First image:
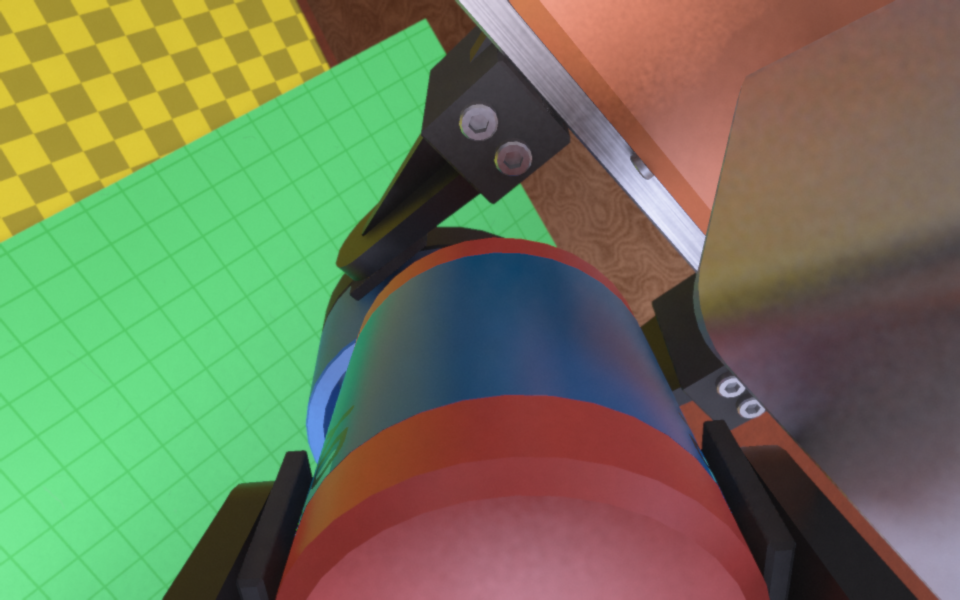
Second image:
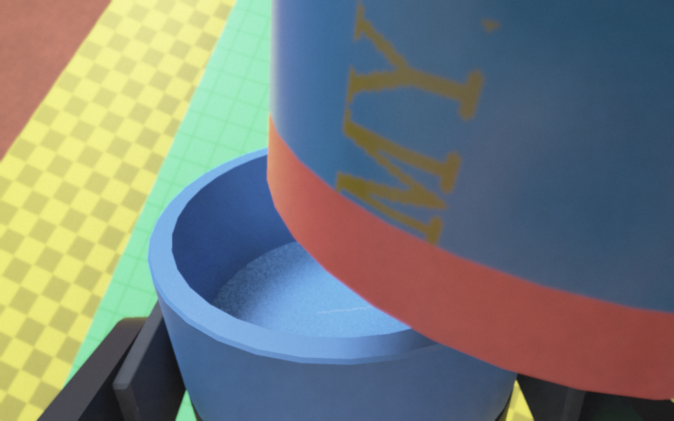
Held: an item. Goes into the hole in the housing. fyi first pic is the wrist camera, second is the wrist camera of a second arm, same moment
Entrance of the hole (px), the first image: x=453, y=430
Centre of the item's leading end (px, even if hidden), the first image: x=498, y=367
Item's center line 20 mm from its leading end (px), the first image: x=504, y=446
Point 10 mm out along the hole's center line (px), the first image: x=456, y=468
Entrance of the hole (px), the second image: x=344, y=211
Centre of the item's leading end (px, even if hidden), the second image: x=511, y=197
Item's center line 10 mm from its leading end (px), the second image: x=550, y=92
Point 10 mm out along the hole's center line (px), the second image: x=342, y=150
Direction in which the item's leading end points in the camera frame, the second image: [-0.10, 0.82, 0.56]
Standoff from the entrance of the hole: 15.7 mm
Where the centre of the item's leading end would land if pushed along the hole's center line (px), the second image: x=489, y=321
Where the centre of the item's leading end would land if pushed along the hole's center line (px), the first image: x=489, y=312
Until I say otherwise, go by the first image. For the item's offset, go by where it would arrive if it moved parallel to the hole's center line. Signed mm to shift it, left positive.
9.0 mm
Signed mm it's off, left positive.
-9.0 mm
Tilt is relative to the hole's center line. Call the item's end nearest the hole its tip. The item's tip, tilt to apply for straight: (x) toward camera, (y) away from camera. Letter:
x
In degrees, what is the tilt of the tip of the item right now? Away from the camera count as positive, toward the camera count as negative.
+7.8°
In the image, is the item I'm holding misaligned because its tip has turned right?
Yes
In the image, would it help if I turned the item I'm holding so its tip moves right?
No
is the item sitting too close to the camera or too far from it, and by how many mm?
too close to the camera, 26.5 mm
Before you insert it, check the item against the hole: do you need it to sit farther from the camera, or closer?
Farther
